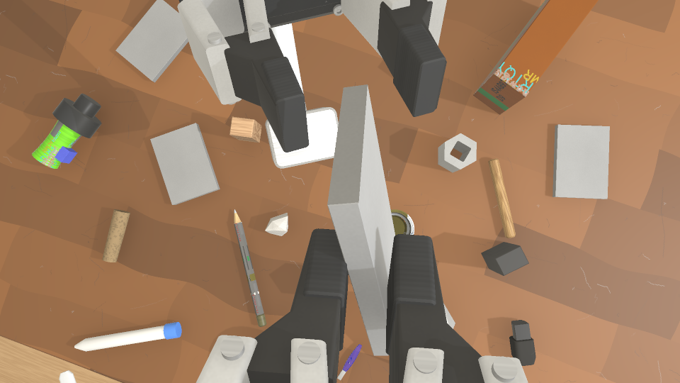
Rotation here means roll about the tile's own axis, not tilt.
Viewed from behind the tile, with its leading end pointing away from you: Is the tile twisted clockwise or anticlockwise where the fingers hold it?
anticlockwise
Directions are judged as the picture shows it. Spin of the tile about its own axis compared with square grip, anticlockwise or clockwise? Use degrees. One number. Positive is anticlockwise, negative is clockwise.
12
